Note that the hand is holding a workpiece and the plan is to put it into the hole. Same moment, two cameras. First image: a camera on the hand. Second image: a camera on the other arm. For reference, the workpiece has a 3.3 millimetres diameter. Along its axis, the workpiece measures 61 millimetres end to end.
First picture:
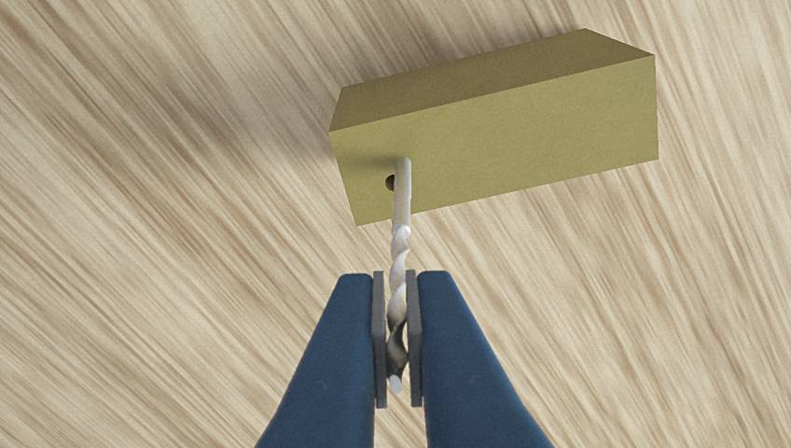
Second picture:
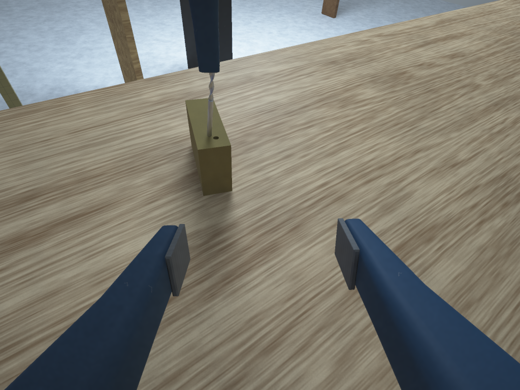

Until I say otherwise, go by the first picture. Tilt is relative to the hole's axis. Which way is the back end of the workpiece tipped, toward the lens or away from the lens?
Away from the lens
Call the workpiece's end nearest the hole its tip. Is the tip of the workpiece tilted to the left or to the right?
The tip is tilted to the right.
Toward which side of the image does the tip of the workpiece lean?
Right
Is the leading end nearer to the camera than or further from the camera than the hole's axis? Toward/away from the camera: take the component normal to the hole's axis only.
Nearer
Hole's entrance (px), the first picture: [393, 182]
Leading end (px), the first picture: [403, 162]
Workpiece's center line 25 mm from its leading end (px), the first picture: [401, 225]
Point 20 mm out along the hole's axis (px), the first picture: [395, 223]
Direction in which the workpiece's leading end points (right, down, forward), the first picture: [0.03, -0.53, 0.85]
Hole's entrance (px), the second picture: [216, 137]
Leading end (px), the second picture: [209, 135]
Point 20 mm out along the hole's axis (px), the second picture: [214, 111]
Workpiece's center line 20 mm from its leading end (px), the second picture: [210, 110]
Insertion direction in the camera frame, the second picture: [-0.05, 0.70, 0.72]
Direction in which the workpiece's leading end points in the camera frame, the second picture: [-0.16, 0.66, 0.73]
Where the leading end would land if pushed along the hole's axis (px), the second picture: [209, 136]
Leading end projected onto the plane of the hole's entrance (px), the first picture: [403, 162]
